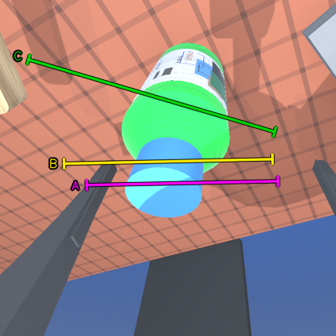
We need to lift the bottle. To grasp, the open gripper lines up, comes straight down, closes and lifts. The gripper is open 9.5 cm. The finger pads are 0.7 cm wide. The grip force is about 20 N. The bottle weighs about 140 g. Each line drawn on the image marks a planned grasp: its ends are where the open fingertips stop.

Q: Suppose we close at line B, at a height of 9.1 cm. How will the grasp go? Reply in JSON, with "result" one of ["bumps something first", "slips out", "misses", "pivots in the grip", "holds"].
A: {"result": "holds"}
